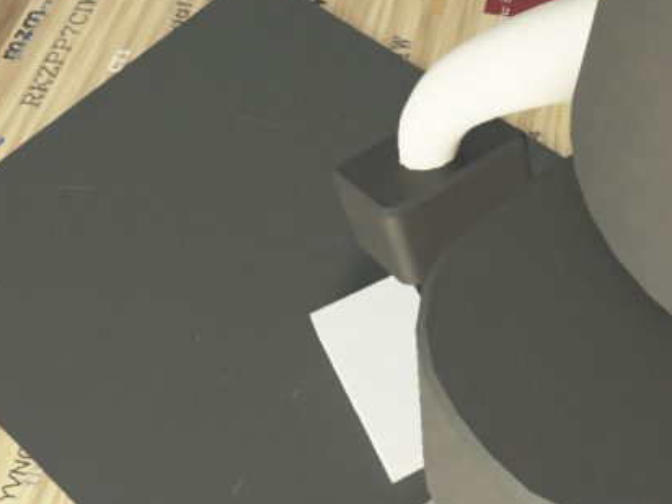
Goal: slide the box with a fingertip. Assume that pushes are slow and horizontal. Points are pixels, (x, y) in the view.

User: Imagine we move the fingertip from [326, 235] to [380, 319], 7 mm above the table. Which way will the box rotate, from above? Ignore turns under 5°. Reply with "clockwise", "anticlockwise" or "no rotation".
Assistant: no rotation
